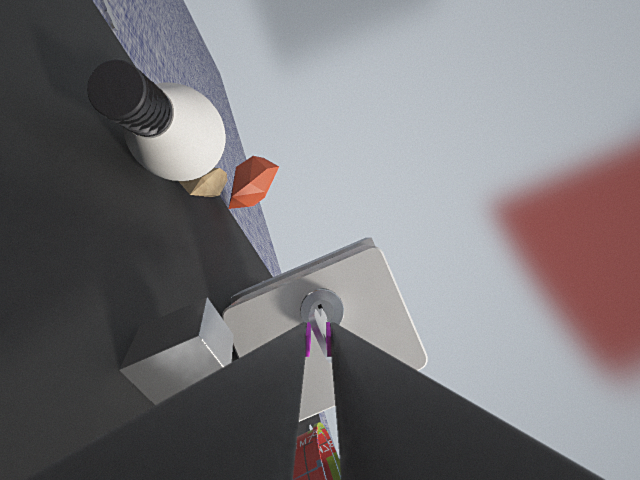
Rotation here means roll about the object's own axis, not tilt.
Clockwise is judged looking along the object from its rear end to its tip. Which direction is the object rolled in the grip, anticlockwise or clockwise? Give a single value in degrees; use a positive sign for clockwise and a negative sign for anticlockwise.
-26
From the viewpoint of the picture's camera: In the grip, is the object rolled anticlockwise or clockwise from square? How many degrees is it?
anticlockwise, 26 deg
